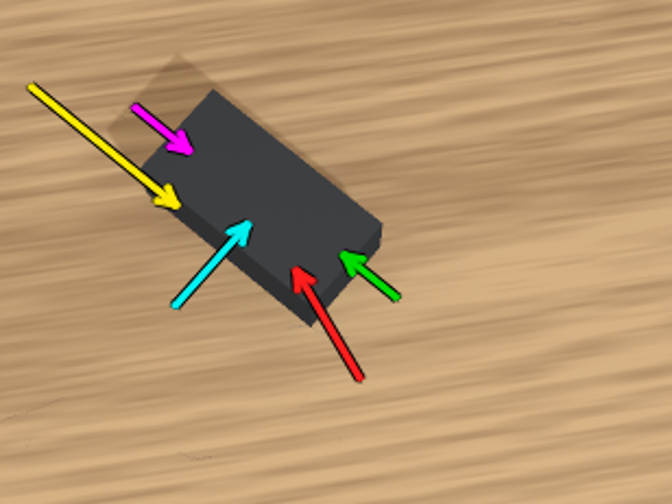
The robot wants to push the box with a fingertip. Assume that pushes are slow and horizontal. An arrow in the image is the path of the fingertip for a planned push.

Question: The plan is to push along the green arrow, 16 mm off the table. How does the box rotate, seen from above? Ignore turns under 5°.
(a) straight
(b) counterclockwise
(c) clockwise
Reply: a
